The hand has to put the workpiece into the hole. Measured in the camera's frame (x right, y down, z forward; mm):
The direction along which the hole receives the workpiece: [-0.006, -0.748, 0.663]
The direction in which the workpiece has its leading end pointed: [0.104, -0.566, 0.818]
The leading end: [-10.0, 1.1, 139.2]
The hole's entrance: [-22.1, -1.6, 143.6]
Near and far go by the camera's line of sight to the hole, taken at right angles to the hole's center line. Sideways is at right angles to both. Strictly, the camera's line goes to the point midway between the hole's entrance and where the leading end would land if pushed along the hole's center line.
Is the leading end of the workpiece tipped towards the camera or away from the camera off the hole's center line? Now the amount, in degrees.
Away, 12.7°
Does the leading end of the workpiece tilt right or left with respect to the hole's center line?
Right
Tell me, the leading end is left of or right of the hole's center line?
Right
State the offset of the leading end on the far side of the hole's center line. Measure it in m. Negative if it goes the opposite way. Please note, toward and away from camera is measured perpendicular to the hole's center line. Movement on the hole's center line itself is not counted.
-0.0033
